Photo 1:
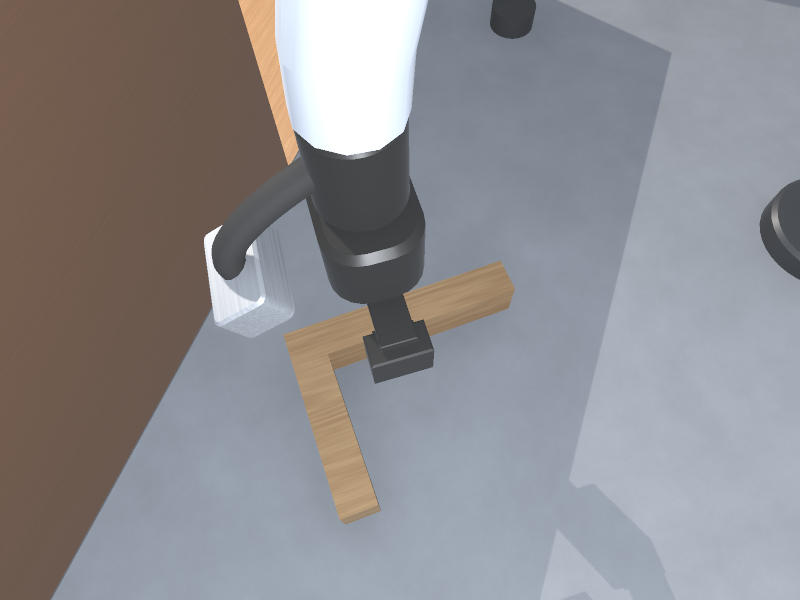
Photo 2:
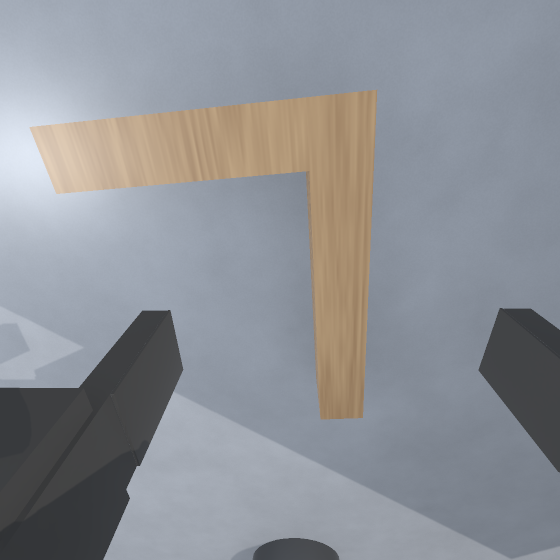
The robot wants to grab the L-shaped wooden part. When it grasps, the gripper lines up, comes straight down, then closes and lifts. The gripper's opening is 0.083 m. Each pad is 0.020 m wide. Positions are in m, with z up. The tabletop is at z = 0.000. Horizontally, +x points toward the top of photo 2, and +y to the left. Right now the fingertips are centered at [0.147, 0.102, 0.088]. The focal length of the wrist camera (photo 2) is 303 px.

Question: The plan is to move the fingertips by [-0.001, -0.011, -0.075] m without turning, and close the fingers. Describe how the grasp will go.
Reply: It's held firmly, and lifts cleanly.

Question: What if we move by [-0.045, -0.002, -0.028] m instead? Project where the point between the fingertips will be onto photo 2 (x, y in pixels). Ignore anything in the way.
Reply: [317, 386]

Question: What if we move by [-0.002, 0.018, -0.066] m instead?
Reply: [274, 256]
